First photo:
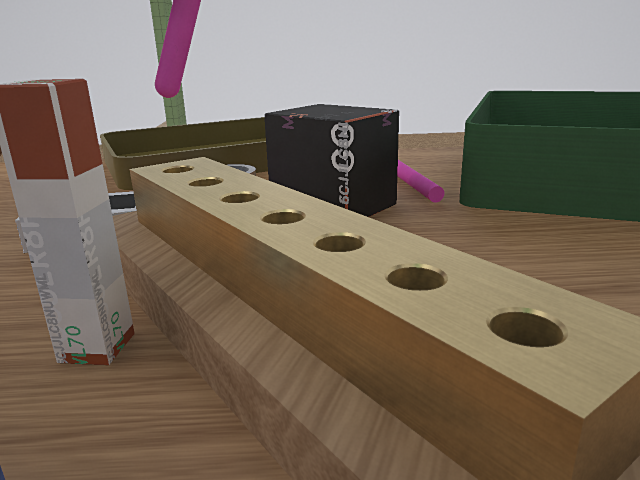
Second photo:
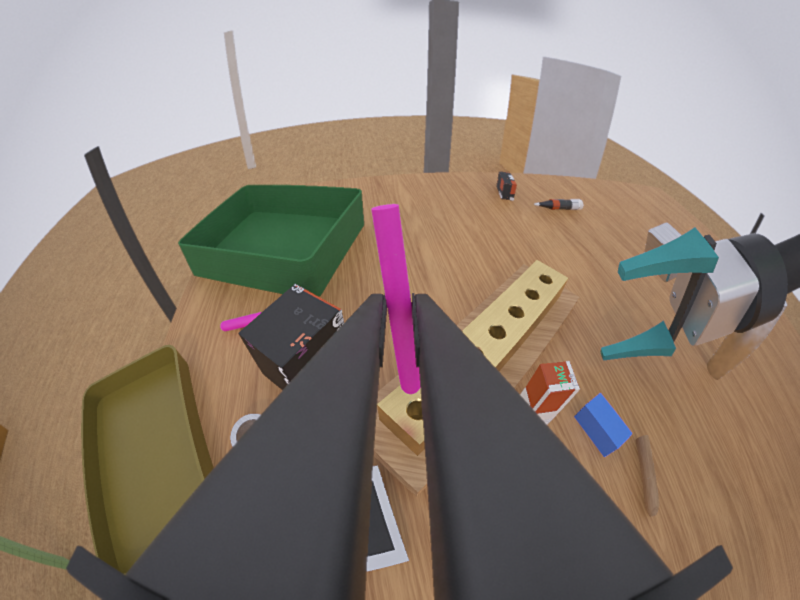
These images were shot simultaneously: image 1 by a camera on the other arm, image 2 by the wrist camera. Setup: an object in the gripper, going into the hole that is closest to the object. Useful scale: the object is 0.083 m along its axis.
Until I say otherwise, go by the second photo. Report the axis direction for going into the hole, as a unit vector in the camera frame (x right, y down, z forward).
[0.00, 0.70, 0.71]
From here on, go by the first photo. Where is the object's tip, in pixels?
(164, 97)
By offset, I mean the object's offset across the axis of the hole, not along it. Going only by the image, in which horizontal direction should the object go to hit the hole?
Rightward
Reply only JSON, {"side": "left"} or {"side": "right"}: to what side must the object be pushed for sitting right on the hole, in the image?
{"side": "right"}
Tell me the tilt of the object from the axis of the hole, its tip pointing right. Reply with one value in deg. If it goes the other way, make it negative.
-20
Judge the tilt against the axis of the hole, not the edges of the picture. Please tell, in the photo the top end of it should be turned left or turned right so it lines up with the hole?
left
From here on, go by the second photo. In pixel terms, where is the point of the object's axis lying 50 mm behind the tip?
(397, 293)
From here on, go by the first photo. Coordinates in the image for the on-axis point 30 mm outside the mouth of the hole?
(167, 90)
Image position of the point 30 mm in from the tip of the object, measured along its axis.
(183, 17)
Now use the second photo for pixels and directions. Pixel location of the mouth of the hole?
(417, 409)
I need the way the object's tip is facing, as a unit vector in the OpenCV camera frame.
[0.13, 0.89, 0.44]
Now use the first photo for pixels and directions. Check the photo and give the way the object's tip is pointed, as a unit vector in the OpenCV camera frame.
[-0.31, 0.91, 0.27]
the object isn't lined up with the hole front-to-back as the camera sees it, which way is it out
back, away from the camera
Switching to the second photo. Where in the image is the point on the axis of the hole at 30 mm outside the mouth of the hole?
(421, 382)
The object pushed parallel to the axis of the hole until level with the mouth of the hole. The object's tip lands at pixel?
(410, 414)
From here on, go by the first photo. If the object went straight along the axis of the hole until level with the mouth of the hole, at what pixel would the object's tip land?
(174, 166)
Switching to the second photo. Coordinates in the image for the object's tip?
(411, 391)
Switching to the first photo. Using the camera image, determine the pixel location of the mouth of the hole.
(177, 169)
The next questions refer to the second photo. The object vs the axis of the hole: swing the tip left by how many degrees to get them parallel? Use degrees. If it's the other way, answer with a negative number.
9
